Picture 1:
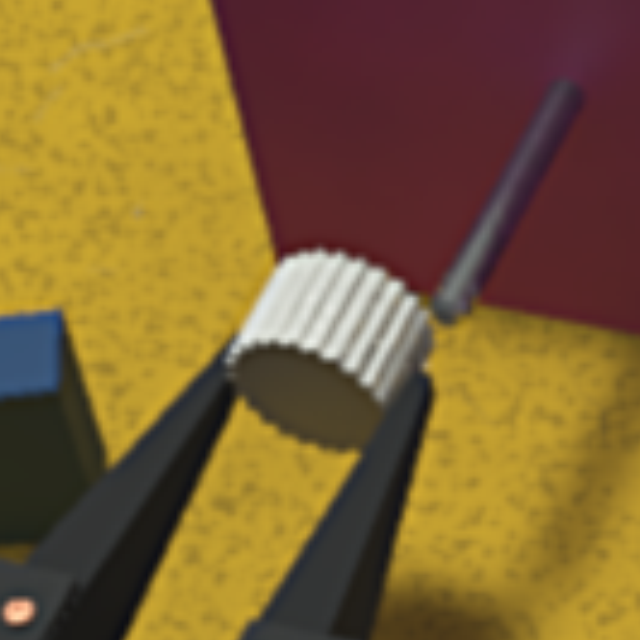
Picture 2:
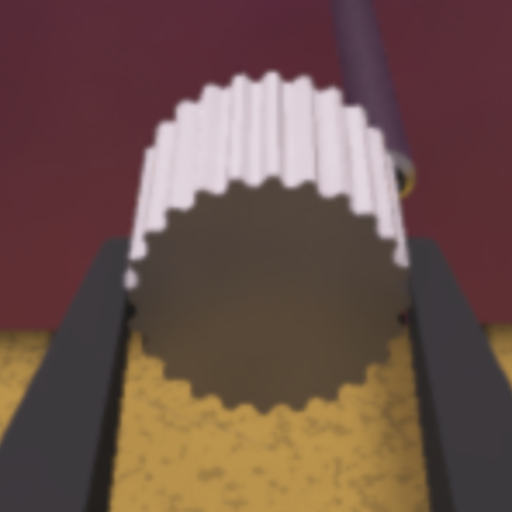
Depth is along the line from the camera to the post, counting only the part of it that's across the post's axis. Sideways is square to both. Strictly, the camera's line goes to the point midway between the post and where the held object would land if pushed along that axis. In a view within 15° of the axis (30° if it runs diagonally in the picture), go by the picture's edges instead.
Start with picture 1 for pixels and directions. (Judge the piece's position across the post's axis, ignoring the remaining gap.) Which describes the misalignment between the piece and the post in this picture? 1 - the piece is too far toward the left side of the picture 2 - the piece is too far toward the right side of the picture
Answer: 1
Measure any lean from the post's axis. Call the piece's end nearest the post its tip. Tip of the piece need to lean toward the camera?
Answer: No
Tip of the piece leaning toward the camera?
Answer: Yes
